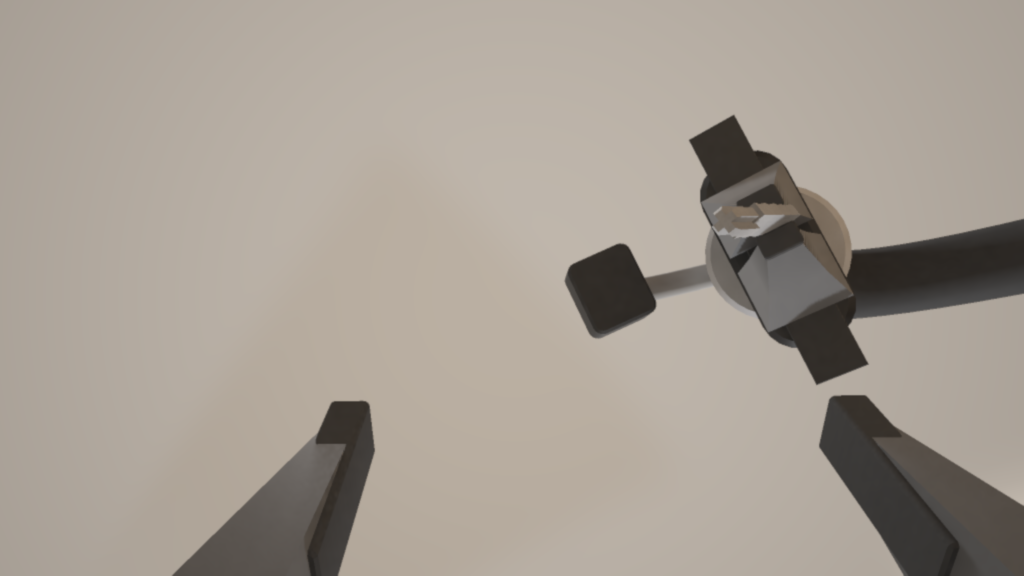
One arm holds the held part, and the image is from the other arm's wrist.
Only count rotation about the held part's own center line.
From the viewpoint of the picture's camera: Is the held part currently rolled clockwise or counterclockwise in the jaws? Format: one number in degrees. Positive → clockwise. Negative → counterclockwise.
-10

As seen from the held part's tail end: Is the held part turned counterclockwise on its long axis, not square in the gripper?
No
